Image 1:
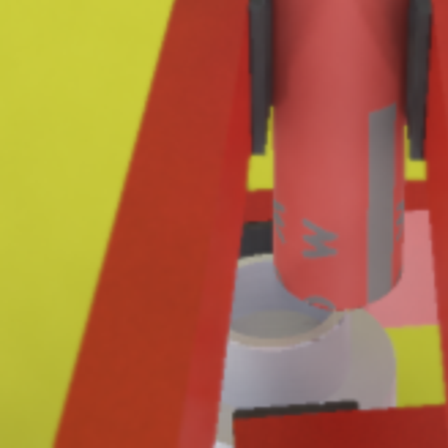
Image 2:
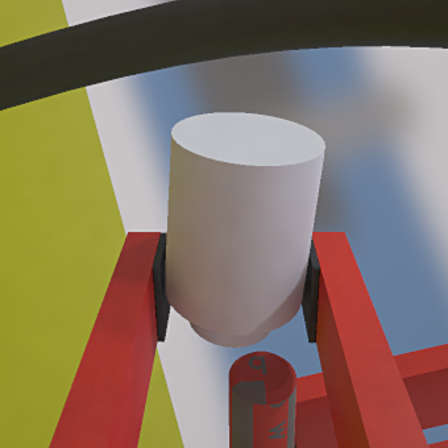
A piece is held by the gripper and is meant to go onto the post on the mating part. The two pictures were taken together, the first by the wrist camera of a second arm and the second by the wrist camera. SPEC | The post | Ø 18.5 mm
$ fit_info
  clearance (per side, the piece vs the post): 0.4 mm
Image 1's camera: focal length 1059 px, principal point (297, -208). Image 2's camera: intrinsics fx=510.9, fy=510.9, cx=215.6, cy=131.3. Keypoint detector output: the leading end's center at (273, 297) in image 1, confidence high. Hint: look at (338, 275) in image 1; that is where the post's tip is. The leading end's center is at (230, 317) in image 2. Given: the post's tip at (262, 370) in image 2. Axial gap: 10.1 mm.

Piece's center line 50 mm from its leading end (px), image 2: (246, 151)

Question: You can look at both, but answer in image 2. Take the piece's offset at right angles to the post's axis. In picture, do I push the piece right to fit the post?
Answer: Yes
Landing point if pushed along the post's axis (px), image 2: (230, 346)

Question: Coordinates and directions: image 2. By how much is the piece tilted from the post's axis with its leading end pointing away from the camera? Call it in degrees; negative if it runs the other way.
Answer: 0
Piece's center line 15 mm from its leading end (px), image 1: (275, 386)
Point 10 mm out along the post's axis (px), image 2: (263, 340)
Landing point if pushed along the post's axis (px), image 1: (272, 239)
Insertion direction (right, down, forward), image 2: [0.02, 0.95, 0.33]
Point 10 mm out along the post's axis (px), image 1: (337, 334)

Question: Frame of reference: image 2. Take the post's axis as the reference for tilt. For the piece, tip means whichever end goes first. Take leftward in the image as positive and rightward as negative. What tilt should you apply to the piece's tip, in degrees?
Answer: -5°

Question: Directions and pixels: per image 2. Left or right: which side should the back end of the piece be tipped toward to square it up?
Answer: Left

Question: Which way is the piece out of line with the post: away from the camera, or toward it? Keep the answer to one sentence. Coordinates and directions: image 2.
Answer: It is out of line away from the camera.

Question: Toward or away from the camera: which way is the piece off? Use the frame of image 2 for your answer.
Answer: Away from the camera

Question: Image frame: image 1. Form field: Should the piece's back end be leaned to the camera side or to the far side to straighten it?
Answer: The back end should be leaned 5° to the far side.
